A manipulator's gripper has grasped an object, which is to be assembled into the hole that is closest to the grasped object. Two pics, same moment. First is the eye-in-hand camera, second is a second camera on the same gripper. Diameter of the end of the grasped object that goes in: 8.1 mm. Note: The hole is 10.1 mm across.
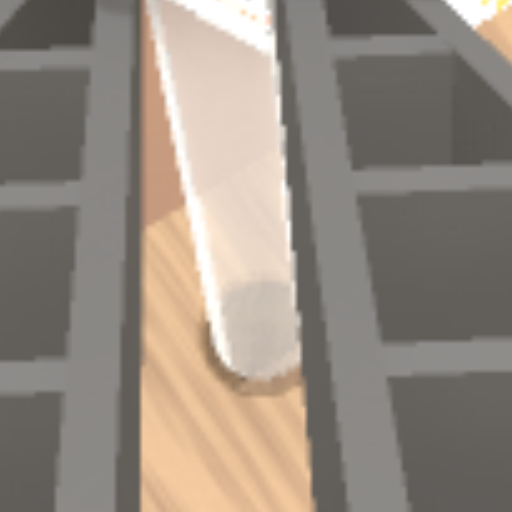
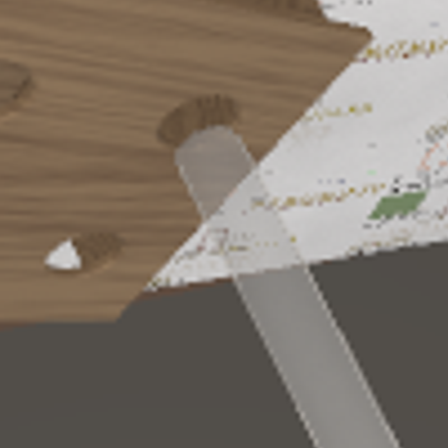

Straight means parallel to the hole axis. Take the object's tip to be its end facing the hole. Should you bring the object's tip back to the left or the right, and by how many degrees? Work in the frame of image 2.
The right, 2°
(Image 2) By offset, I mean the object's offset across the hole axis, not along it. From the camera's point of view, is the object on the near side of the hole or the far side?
The near side.
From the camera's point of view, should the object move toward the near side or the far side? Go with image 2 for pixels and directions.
Toward the far side.
